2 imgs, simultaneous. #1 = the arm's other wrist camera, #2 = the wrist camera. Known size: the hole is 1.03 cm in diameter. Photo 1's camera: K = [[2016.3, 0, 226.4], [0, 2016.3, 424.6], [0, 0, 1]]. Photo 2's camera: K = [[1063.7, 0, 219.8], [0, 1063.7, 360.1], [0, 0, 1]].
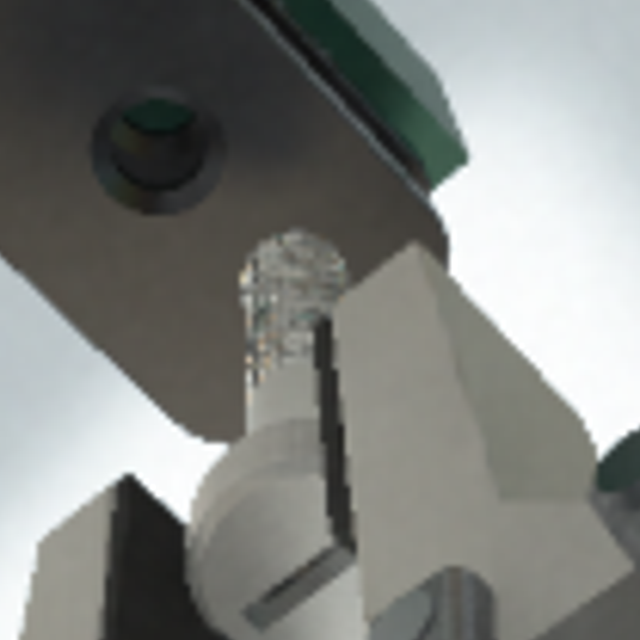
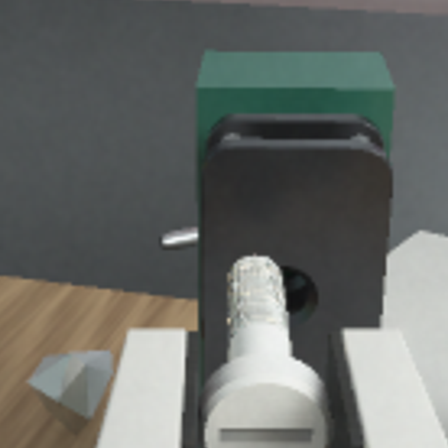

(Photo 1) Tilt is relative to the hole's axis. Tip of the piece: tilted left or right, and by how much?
Right by 2°
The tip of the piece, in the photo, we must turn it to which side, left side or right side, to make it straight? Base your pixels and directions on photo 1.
left
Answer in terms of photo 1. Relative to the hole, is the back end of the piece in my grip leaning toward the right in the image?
No
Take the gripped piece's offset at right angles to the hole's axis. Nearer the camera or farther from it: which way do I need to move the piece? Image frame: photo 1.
Nearer the camera.
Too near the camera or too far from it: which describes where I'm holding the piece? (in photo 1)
Too far from it.
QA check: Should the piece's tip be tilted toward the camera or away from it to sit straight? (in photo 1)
The tip should be tilted 2° away from the camera.
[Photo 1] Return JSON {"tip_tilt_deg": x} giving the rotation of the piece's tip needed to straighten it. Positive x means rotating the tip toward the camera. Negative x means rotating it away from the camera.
{"tip_tilt_deg": -2}
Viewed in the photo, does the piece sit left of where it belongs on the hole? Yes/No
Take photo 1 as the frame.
No
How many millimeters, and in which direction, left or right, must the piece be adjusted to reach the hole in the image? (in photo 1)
13 mm, left
